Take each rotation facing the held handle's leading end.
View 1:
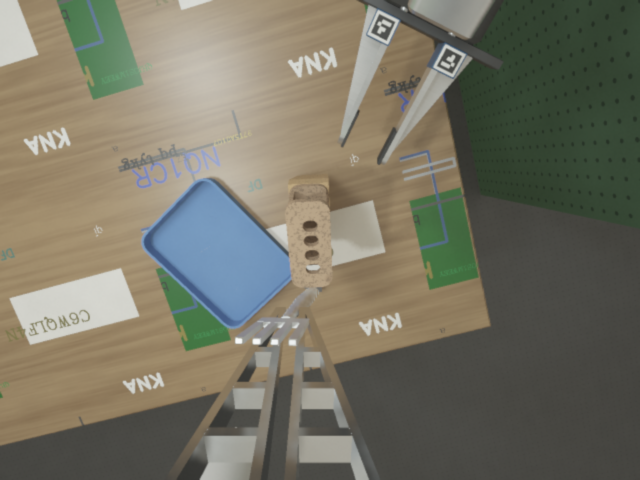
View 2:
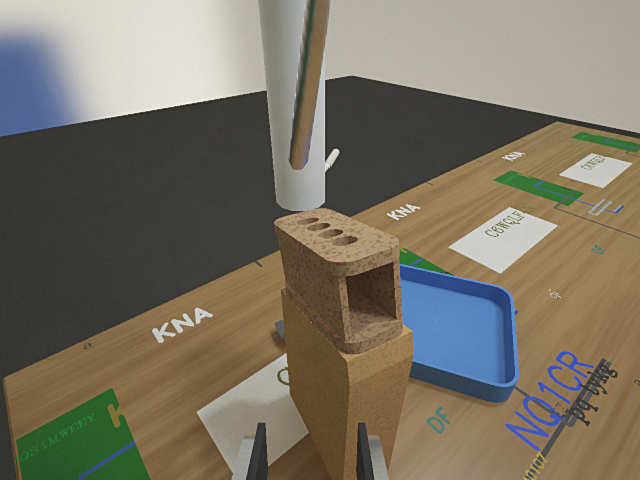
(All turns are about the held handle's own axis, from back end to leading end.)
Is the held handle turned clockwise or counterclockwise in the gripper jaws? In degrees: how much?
counterclockwise, 1 degree
